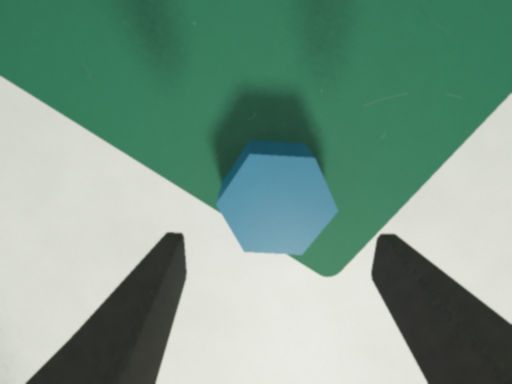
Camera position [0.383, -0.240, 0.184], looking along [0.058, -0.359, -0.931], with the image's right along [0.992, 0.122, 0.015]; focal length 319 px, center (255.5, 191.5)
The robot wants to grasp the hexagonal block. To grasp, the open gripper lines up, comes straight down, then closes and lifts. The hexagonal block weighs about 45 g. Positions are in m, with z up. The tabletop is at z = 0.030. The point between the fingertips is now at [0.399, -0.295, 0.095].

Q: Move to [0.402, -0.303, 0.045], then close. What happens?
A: It's held firmly, and lifts cleanly.

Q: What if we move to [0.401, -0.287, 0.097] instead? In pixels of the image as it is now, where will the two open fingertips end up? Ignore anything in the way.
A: [192, 237] and [388, 238]

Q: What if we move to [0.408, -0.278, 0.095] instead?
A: [215, 208] and [414, 210]

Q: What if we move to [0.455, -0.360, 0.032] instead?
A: [295, 298] and [398, 299]

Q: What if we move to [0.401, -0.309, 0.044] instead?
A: [206, 222] and [331, 223]

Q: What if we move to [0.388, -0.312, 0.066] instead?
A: [169, 248] and [313, 249]
